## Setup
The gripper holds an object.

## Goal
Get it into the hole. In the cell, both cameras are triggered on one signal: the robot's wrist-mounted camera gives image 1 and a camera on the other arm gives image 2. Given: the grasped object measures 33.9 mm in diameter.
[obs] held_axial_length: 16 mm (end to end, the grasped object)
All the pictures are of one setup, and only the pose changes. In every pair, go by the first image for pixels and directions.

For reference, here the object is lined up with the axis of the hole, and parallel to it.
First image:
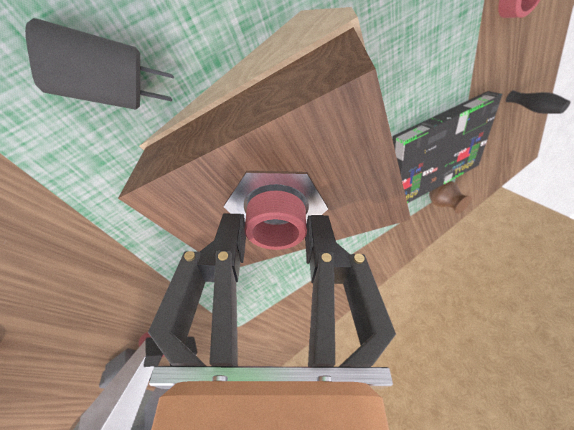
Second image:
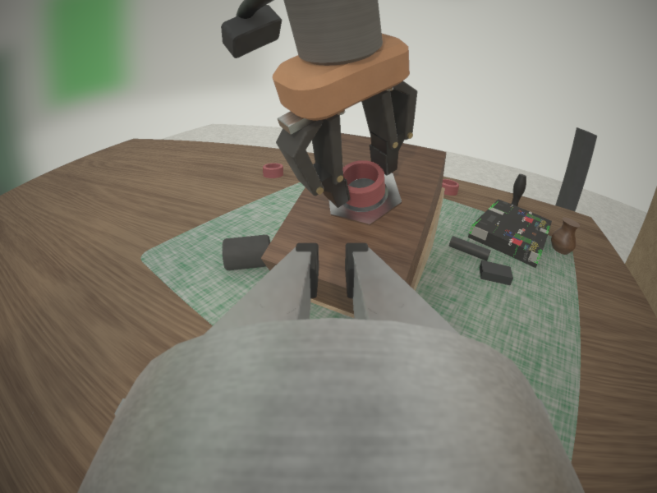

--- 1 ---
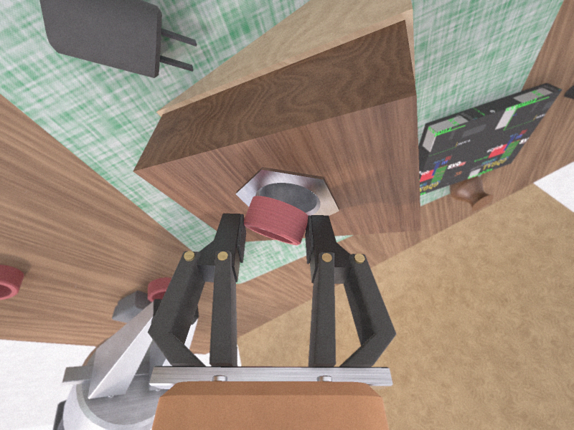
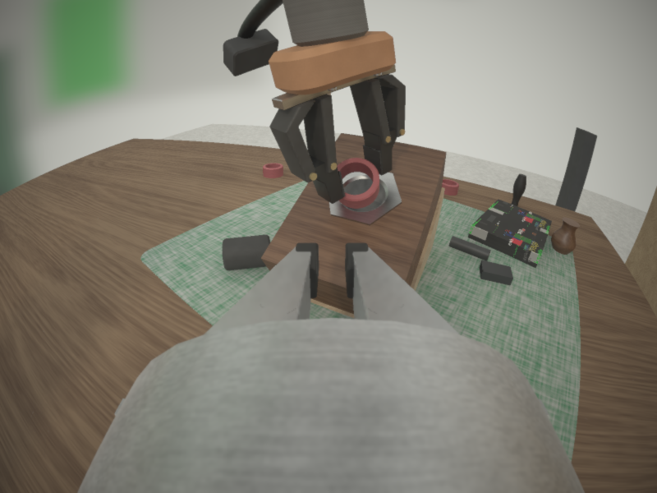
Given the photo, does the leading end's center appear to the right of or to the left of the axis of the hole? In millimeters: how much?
3.3 mm left
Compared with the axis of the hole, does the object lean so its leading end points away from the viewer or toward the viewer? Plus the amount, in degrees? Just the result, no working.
17.3° toward
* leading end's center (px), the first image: (280, 208)
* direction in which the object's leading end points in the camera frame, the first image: [0.34, -0.92, 0.18]

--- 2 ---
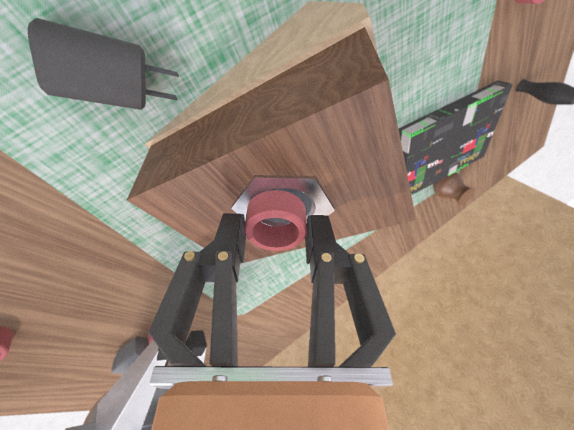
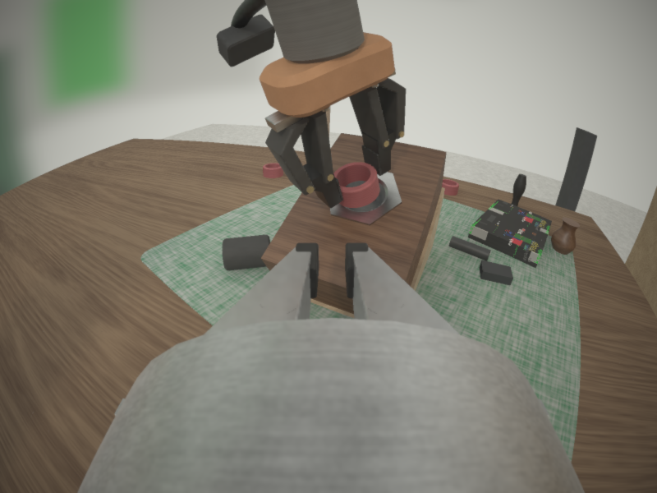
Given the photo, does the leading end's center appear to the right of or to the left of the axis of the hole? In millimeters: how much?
4.1 mm left
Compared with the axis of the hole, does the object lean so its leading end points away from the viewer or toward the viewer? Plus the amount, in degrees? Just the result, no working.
7.2° away
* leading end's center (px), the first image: (276, 212)
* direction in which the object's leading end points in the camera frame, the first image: [0.01, -0.74, 0.67]

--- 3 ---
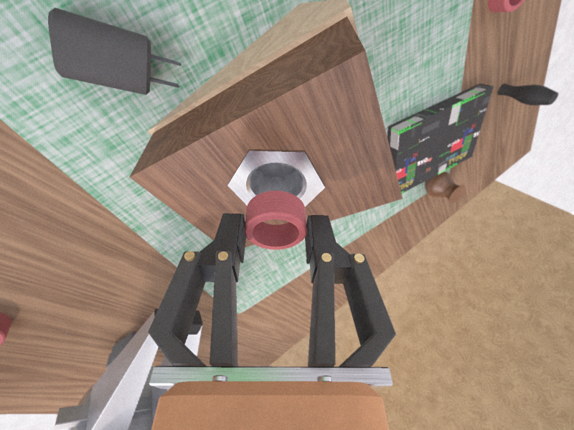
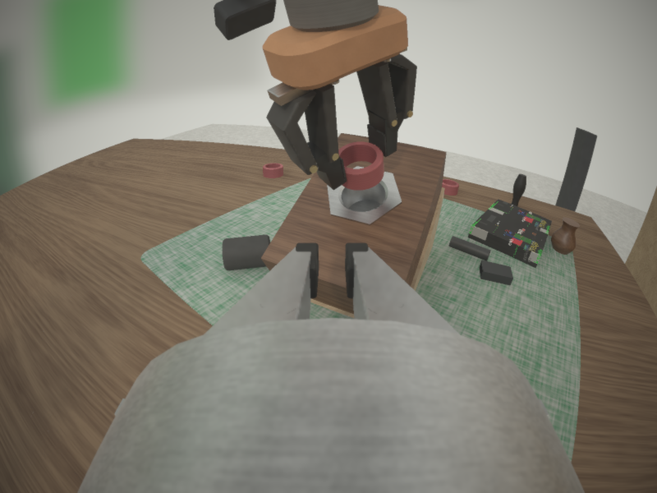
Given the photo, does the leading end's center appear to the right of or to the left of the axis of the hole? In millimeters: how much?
0.0 mm
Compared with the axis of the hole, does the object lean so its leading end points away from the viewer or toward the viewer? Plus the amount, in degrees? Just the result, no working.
0.0°
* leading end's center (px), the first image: (276, 211)
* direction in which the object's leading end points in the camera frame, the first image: [-0.01, -0.78, 0.62]
